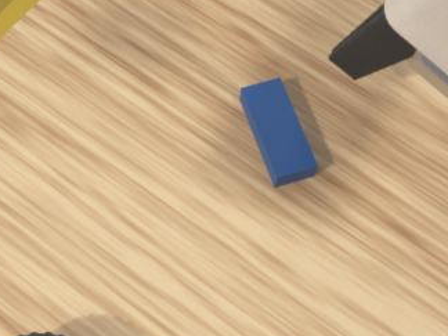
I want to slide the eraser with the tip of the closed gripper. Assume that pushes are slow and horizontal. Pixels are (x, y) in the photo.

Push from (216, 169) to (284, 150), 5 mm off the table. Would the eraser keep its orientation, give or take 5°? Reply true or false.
false
